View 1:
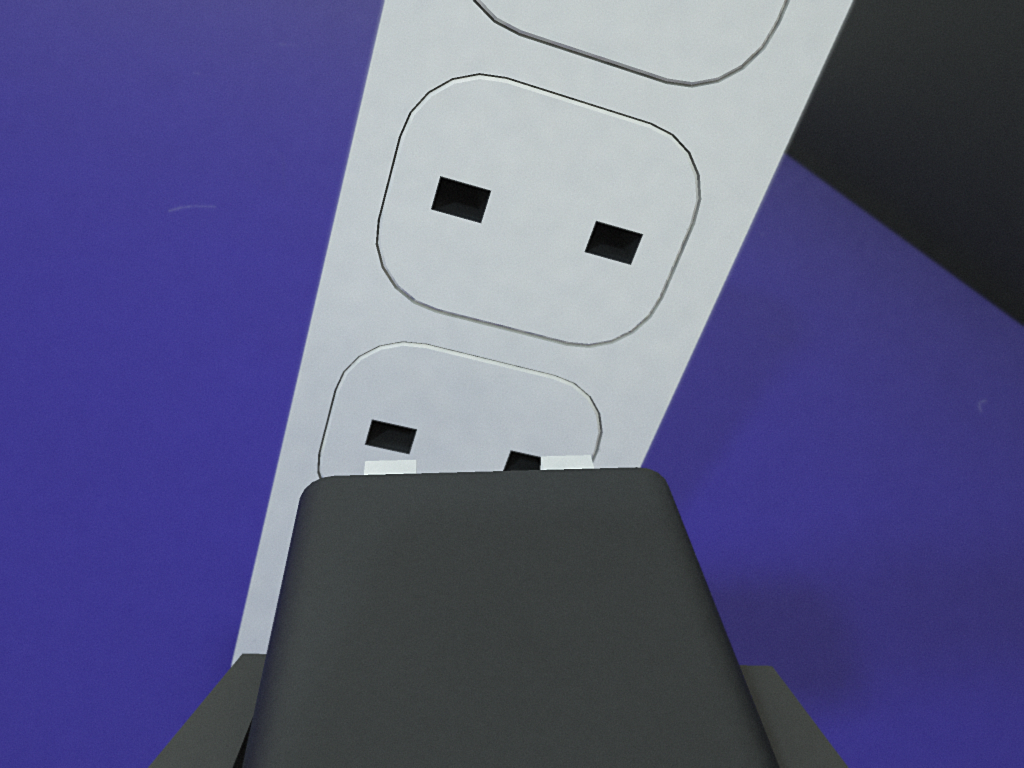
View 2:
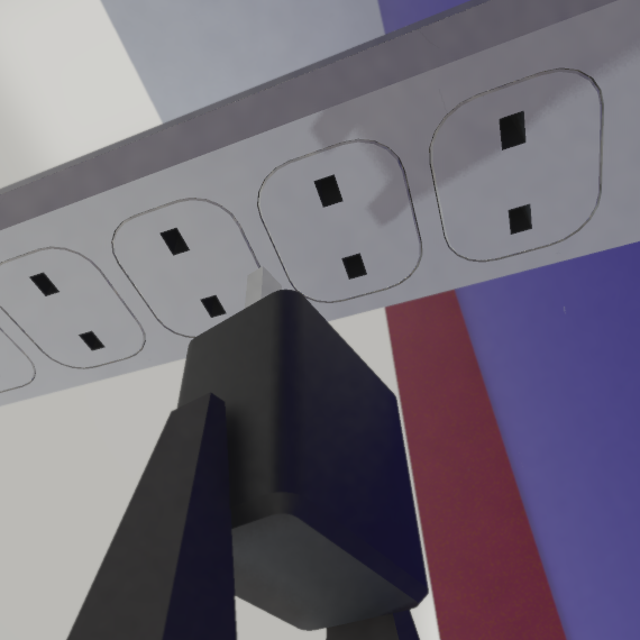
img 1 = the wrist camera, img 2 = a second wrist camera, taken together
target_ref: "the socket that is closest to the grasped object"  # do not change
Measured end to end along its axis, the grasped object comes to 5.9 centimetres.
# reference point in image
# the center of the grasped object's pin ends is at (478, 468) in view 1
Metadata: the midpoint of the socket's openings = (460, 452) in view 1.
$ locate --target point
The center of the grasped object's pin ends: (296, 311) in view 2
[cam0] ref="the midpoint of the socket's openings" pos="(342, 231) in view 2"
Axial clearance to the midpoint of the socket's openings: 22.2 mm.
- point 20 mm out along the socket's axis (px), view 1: (464, 533)
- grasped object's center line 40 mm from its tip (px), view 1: (499, 727)
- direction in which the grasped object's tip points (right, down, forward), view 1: [-0.08, -0.49, 0.87]
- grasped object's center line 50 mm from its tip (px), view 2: (297, 527)
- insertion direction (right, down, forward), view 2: [0.04, -0.71, 0.70]
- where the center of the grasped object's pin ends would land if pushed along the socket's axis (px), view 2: (295, 251)
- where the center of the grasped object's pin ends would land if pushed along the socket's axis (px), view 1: (471, 383)
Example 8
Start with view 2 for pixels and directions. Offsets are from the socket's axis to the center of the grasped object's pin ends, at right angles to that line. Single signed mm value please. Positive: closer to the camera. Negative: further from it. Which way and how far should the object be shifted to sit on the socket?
4.8
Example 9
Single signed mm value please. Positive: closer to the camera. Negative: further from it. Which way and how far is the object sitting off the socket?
-4.8
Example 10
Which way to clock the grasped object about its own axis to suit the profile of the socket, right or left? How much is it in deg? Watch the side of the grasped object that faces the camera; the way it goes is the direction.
right, 16°
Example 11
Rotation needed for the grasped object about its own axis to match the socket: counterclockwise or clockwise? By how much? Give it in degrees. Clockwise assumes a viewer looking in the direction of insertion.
clockwise, 16°
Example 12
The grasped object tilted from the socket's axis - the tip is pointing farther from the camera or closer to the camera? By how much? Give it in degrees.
0°
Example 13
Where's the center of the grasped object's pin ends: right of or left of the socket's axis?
left
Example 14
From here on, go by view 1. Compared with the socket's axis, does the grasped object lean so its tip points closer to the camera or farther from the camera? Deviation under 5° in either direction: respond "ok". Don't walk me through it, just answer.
ok
